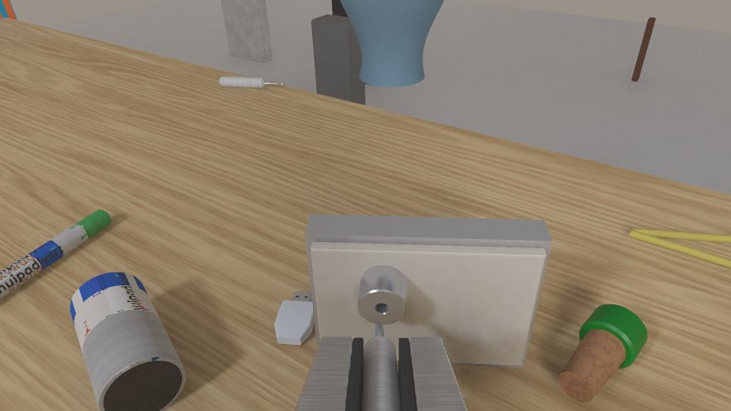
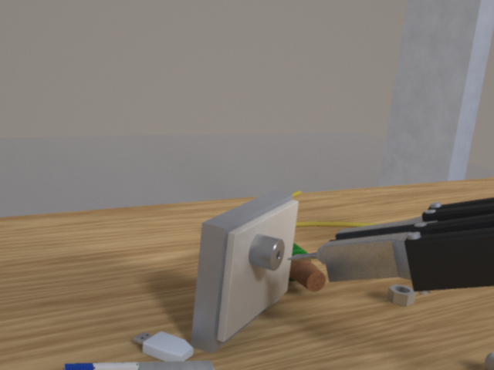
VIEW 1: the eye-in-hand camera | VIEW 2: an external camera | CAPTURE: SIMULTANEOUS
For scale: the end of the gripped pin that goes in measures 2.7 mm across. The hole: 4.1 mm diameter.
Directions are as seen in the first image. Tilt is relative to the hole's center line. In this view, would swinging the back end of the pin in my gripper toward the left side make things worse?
No

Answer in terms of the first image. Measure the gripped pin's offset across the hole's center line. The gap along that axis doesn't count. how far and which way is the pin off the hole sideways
1 mm left

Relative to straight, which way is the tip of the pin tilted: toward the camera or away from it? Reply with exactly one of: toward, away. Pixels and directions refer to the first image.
away
